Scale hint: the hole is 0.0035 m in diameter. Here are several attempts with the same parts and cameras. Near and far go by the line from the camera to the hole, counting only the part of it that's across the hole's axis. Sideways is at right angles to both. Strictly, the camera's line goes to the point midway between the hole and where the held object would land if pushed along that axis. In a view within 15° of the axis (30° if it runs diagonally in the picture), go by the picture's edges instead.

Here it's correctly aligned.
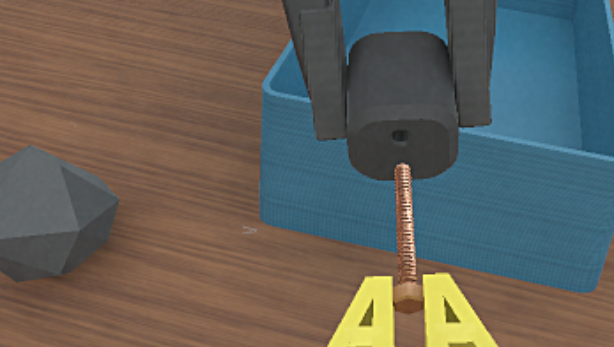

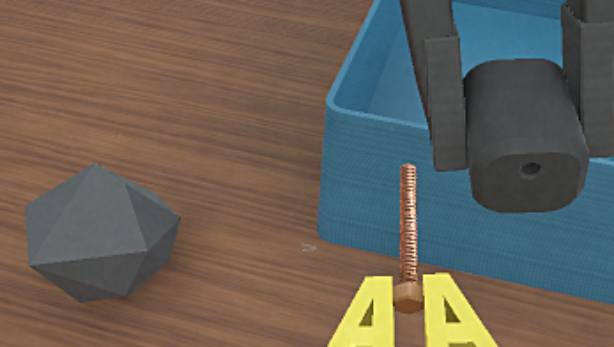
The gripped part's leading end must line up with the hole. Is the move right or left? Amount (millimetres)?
21.8 mm right
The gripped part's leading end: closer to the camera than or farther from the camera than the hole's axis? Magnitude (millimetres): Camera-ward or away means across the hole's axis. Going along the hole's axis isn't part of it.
5.0 mm closer
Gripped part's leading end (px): (408,168)
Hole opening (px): (531,171)
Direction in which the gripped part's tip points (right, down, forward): [0.02, -0.62, 0.78]

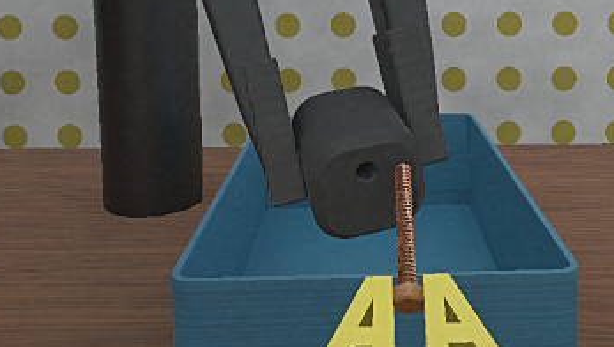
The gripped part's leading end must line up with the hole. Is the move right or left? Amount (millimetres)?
5.9 mm left
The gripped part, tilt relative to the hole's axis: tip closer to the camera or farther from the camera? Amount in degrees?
15 deg closer
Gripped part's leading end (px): (402,168)
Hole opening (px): (366,172)
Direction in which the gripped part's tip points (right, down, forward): [-0.02, -0.62, 0.78]

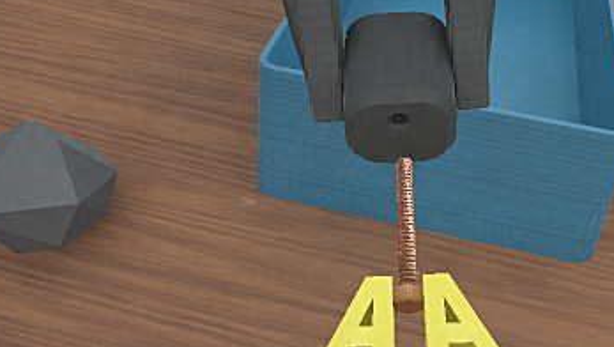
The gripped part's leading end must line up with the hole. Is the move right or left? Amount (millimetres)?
0.7 mm left
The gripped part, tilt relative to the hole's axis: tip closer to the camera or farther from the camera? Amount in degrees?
2 deg closer
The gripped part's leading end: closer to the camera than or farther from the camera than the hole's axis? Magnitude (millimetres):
1.1 mm farther
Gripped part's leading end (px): (404,162)
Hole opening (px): (398,121)
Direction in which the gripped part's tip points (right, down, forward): [-0.01, -0.68, 0.73]

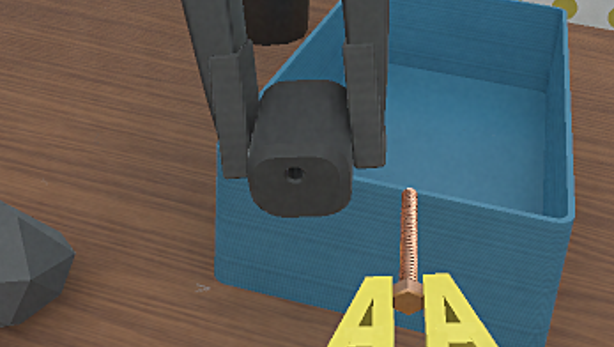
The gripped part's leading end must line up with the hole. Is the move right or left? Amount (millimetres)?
22.4 mm left
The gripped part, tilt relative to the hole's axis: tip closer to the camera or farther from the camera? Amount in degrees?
9 deg farther
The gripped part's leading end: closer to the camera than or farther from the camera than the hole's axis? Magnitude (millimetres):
9.2 mm closer
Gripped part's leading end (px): (409,194)
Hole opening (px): (294,175)
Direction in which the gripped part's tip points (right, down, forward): [0.04, -0.40, 0.92]

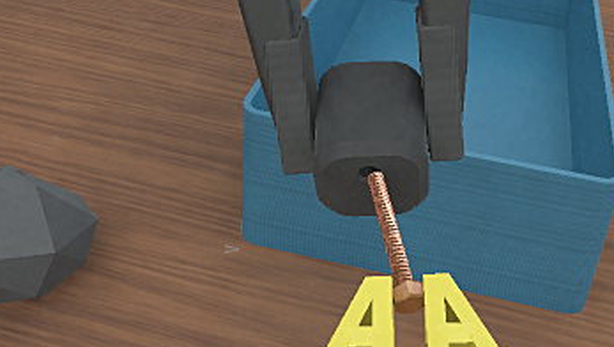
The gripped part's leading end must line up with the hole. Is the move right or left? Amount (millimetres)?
1.2 mm left
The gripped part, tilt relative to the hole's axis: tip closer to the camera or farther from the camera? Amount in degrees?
4 deg farther
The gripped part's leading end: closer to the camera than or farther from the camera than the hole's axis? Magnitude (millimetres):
0.3 mm closer
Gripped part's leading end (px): (375,176)
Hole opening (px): (369,174)
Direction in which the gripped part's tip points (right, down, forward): [-0.21, -0.56, 0.80]

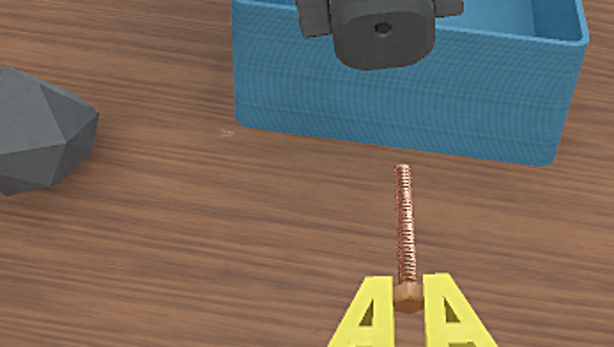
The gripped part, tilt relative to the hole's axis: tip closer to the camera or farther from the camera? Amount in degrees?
8 deg farther
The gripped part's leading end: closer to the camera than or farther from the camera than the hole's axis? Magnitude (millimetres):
4.9 mm farther
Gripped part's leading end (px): (402,168)
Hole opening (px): (383,30)
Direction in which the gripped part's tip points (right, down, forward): [-0.02, -0.62, 0.78]

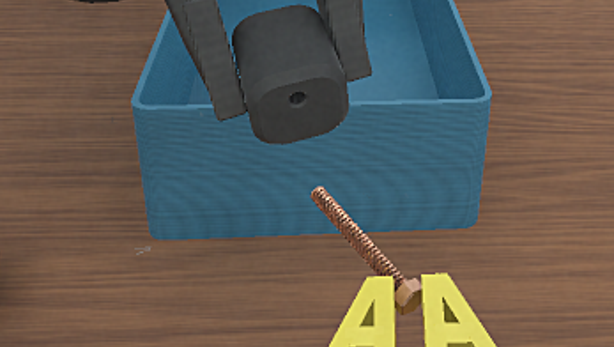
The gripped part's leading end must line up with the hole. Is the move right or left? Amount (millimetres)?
1.8 mm right
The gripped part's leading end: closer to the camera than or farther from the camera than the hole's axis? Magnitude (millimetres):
4.7 mm closer
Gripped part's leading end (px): (316,192)
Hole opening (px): (297,99)
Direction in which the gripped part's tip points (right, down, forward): [-0.62, -0.48, 0.62]
